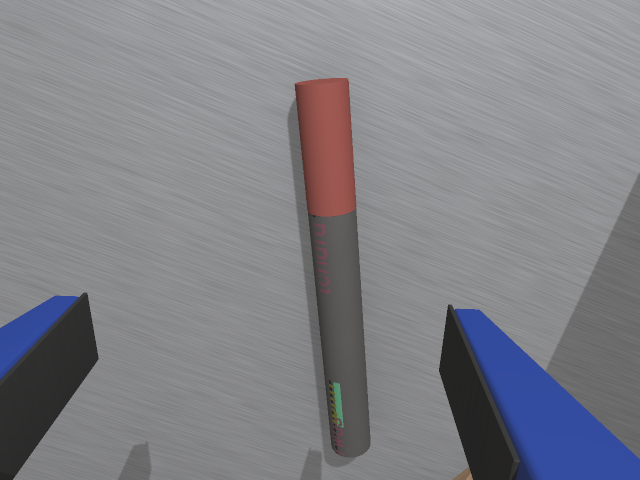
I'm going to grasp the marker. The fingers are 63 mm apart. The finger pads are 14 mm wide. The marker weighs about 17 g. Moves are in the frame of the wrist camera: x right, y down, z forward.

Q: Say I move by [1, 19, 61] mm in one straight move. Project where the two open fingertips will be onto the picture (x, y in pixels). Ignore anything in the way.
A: [187, 354] and [396, 361]

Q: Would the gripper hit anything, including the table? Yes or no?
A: No
